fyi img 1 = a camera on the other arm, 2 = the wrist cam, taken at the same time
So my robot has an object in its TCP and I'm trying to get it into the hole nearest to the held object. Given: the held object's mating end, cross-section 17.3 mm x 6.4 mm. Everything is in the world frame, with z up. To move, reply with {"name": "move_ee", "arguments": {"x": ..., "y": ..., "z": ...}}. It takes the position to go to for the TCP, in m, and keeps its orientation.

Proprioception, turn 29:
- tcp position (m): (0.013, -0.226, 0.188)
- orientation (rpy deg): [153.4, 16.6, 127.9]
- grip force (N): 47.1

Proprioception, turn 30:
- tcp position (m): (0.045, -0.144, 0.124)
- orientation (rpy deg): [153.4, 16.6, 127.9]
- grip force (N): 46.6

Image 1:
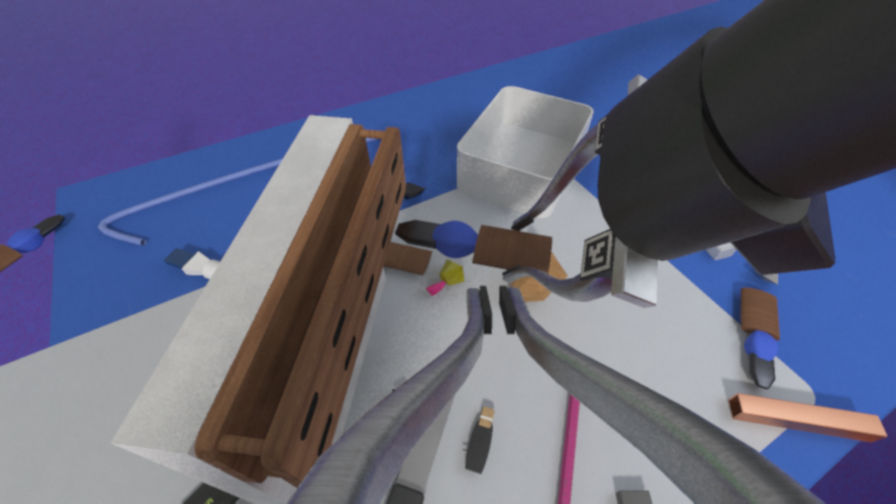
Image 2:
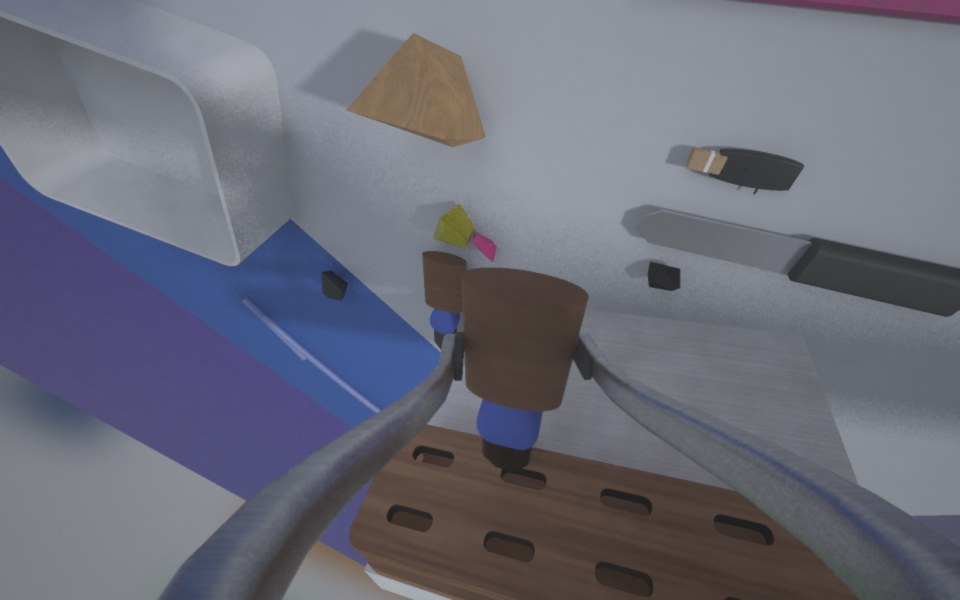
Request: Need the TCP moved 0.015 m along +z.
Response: {"name": "move_ee", "arguments": {"x": 0.045, "y": -0.144, "z": 0.139}}
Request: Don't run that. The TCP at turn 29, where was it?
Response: (0.013, -0.226, 0.188)
